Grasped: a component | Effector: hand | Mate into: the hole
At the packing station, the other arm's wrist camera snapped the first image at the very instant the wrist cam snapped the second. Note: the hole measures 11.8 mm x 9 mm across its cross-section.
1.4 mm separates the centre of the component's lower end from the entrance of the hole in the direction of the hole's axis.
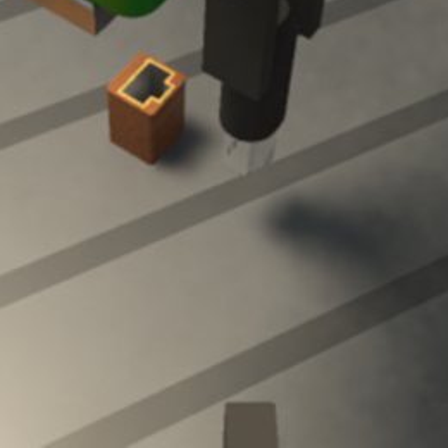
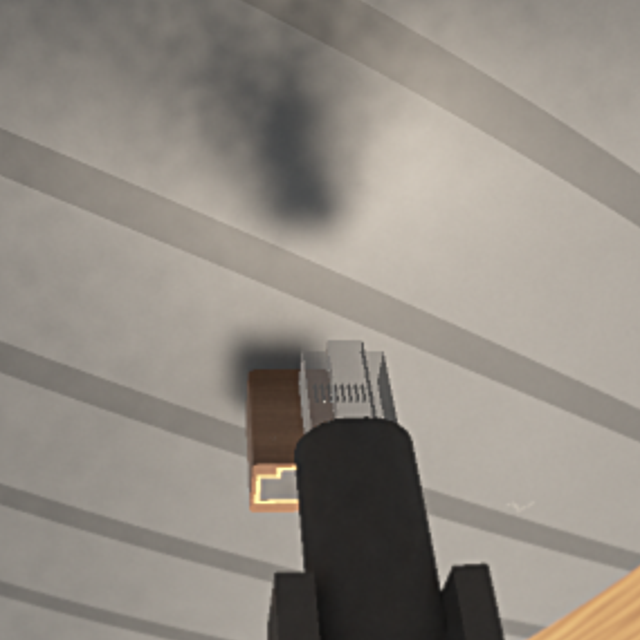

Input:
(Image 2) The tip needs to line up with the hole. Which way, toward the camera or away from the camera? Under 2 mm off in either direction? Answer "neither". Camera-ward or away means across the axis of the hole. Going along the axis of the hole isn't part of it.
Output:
away
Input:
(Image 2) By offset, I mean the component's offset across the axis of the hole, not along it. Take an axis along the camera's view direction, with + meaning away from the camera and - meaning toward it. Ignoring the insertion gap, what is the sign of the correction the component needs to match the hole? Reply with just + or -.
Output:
+
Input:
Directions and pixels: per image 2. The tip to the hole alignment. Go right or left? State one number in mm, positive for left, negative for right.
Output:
9.4
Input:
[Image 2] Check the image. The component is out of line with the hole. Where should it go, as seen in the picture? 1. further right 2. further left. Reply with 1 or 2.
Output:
2
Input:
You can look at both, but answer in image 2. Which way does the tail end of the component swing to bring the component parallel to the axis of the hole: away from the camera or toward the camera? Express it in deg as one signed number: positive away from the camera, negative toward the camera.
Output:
0
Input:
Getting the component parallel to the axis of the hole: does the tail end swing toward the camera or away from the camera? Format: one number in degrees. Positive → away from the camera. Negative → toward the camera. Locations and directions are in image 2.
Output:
0
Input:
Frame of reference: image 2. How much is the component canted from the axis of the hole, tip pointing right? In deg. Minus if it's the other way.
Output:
0
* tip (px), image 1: [247, 154]
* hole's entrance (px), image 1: [146, 82]
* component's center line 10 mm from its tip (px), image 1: [250, 128]
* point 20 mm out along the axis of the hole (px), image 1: [145, 29]
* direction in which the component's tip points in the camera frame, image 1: [-0.02, 0.66, 0.75]
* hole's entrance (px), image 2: [294, 488]
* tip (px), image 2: [340, 366]
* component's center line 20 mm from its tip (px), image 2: [357, 477]
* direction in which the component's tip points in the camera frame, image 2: [0.00, -0.66, 0.76]
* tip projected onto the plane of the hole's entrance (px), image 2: [339, 358]
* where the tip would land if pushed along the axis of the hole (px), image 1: [247, 157]
